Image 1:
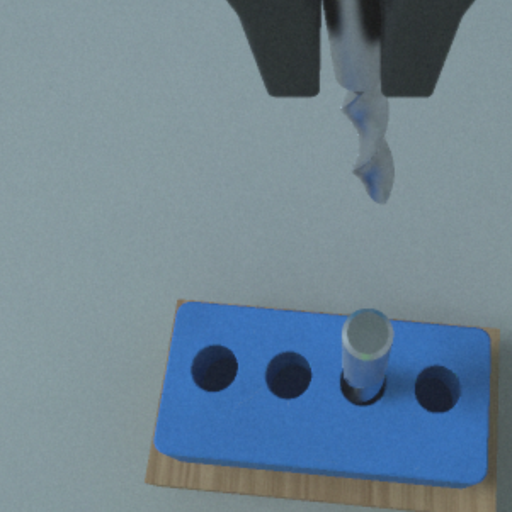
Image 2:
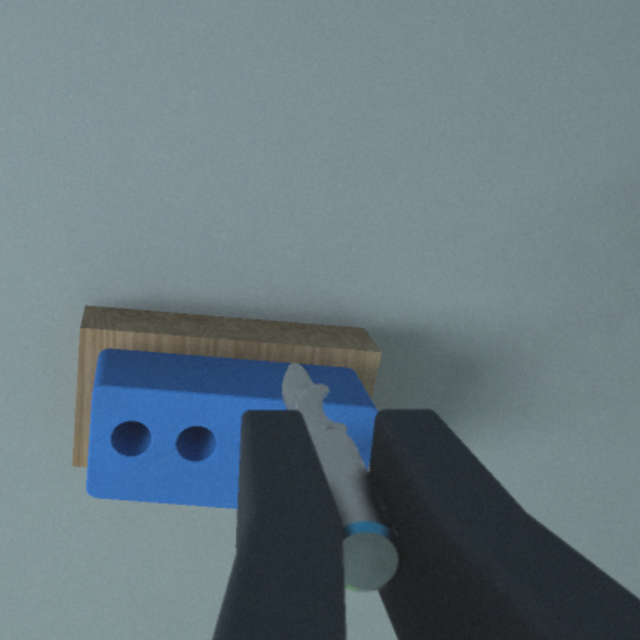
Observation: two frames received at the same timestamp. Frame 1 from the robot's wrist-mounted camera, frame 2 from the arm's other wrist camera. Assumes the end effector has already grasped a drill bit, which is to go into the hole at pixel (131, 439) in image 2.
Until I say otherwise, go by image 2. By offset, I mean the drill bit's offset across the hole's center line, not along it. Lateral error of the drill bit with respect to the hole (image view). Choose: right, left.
Right
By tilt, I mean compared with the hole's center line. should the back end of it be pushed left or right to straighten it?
right
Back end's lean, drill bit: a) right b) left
b
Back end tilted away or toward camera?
toward
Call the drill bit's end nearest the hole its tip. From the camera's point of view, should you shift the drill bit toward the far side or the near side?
The far side
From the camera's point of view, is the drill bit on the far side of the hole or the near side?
The near side
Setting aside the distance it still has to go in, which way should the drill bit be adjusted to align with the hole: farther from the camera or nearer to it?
Farther
